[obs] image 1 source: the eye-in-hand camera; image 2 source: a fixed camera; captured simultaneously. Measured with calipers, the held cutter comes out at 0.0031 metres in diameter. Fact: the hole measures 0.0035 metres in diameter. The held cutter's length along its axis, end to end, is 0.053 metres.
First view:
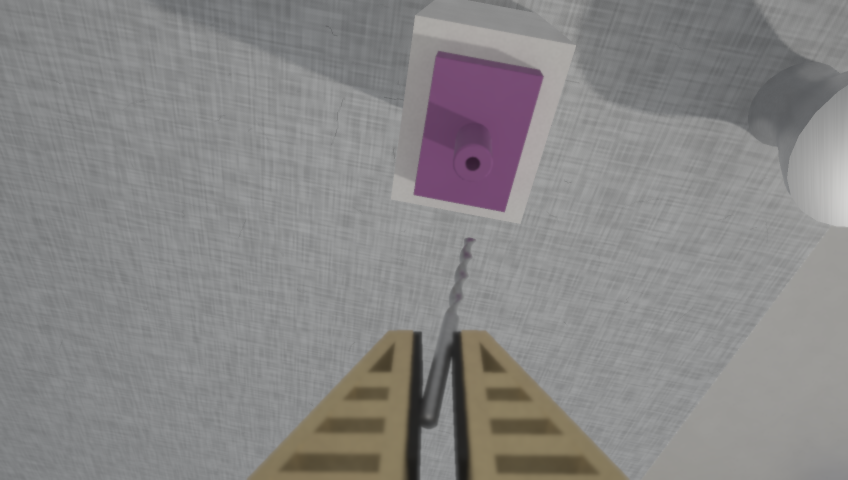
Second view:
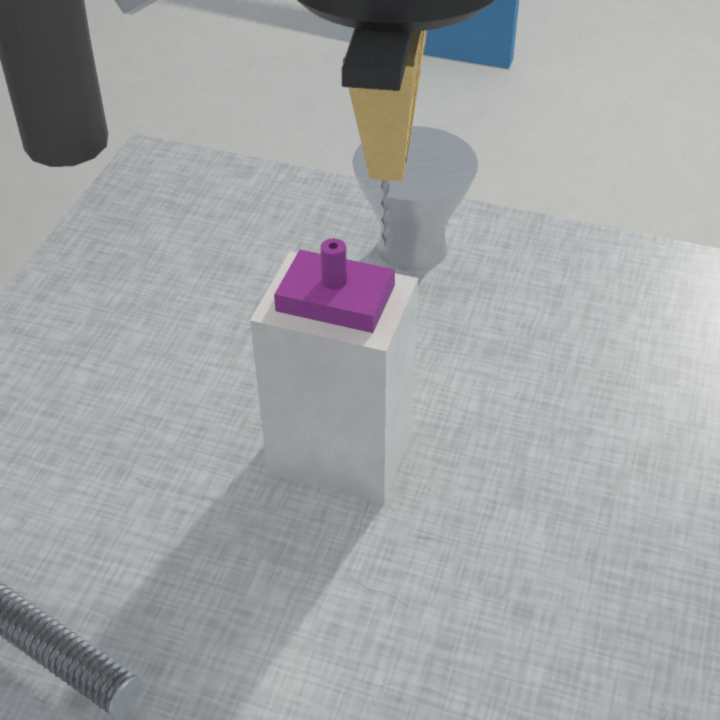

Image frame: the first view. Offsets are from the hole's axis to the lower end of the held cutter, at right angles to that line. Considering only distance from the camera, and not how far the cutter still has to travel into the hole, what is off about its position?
It is too far from the camera
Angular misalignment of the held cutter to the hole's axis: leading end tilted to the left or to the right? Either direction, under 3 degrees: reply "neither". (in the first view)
right
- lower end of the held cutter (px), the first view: x=470, y=240
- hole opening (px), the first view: x=472, y=163
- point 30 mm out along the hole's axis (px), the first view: x=470, y=228
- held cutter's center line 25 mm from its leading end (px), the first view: x=455, y=303
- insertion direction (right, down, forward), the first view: [0.10, -0.52, 0.85]
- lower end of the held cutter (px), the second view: x=385, y=243
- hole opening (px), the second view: x=333, y=245
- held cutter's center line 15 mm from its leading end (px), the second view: x=385, y=212
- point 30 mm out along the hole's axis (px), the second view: x=330, y=176
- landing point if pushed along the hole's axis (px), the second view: x=385, y=250
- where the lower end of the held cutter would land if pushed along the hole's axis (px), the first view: x=470, y=233
